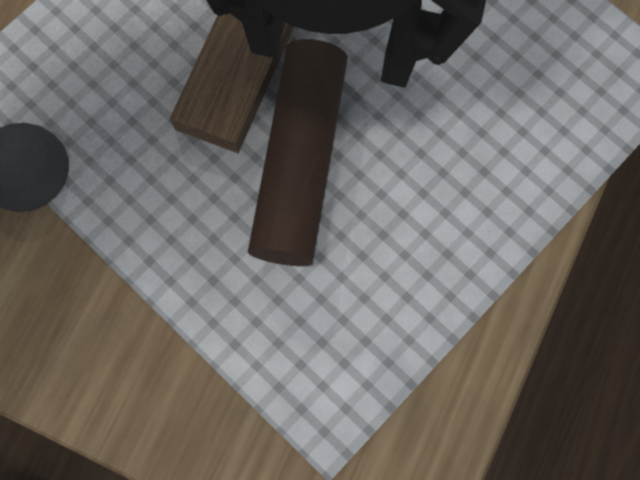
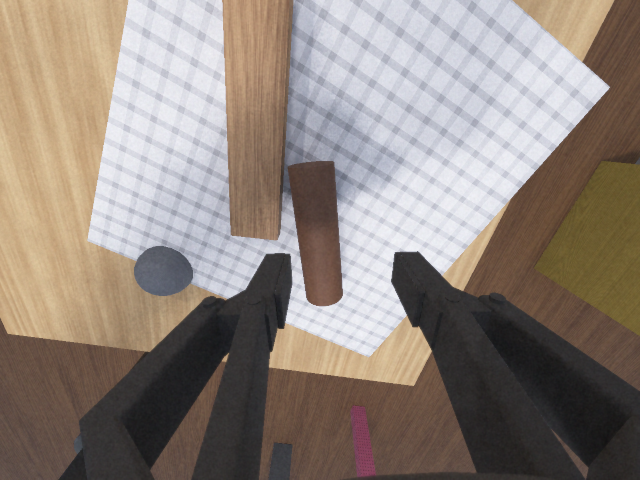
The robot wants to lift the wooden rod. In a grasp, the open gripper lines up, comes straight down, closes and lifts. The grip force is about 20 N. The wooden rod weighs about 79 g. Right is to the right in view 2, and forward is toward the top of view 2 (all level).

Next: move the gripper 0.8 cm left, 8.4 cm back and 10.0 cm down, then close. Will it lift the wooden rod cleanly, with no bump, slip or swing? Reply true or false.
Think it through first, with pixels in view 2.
Open fingertips: [298, 288] and [348, 288]
Their height above the table: 0.8 cm
Way in: clear.
The fingers overlap it by 2.8 cm from their tips.
Width at the pads: 3.7 cm
Once gripped, the pads press on it head-on.
Weight: about 79 g
Center of mass: [318, 236], 6.0 cm horizontally from the middle of where it's gripped
The pads can hold that.
Answer: true

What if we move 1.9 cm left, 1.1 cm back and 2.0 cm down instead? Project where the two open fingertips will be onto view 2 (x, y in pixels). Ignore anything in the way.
[265, 266] and [349, 264]

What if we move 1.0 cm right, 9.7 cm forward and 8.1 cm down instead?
[313, 74] and [391, 73]
